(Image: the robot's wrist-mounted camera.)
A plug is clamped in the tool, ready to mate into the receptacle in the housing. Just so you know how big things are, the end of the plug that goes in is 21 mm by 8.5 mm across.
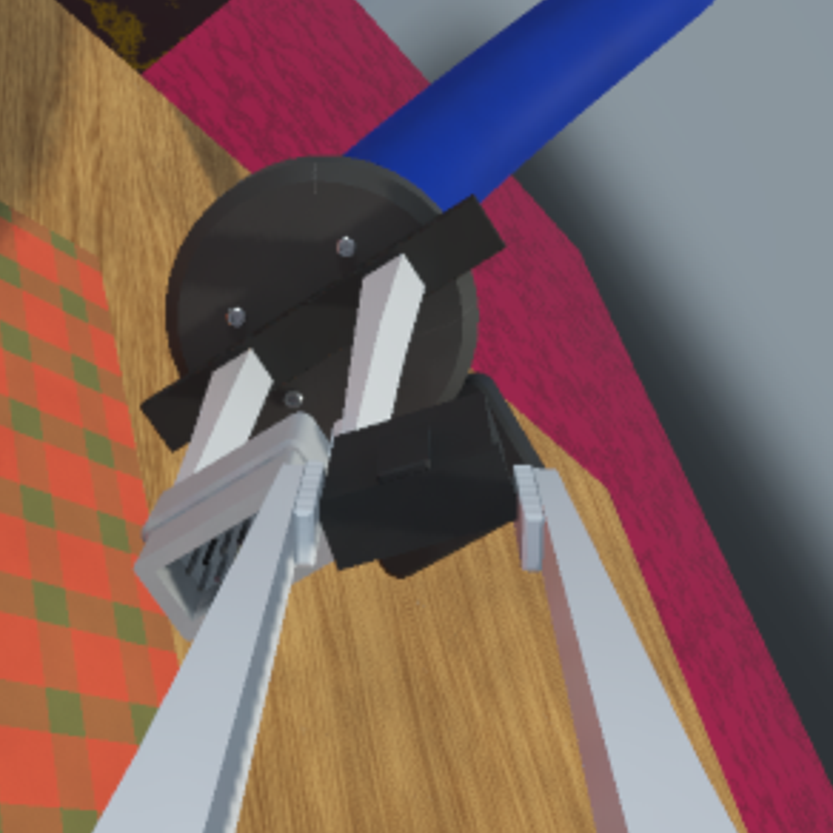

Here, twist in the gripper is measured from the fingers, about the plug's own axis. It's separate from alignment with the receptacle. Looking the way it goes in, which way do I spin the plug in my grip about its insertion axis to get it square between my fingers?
Clockwise
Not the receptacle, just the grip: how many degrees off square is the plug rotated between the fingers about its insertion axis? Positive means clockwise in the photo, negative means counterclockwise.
-19°
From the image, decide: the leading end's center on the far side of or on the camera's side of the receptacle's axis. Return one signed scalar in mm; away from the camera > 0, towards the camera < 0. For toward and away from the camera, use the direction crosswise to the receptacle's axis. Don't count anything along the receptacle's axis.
-23.1
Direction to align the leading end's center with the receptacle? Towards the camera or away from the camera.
Away
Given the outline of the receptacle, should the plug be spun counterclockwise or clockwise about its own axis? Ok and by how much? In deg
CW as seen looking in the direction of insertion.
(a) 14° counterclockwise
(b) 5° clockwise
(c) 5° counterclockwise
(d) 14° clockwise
a
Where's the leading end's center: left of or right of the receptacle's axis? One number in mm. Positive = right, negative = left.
21.4
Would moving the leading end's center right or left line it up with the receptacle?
Left
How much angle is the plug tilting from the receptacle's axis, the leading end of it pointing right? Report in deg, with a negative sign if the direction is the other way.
0
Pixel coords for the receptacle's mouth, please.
(235, 561)
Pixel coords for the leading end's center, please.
(418, 441)
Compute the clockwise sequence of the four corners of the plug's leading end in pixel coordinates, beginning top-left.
(334, 435), (483, 389), (502, 447), (354, 491)
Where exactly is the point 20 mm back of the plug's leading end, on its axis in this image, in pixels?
(417, 499)
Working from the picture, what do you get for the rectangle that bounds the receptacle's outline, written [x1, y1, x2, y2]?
[155, 498, 316, 621]
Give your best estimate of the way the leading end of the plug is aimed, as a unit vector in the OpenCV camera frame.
[0.08, -0.26, 0.96]
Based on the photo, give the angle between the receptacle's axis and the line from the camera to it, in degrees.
28°
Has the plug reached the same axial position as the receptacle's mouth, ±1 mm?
Yes
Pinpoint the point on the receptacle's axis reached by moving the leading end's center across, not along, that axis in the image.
(235, 561)
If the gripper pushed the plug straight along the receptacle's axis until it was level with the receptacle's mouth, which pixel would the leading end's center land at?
(418, 440)
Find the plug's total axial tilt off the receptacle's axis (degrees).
0°
